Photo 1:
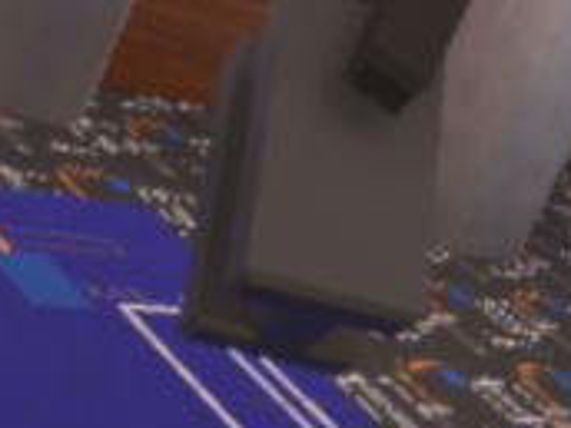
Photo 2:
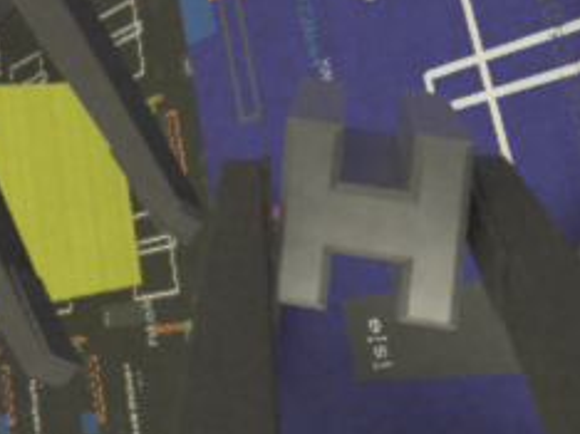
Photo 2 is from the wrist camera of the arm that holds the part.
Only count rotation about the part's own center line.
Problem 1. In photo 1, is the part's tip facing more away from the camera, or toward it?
toward
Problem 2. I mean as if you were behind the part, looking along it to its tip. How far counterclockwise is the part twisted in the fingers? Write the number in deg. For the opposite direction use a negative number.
-8
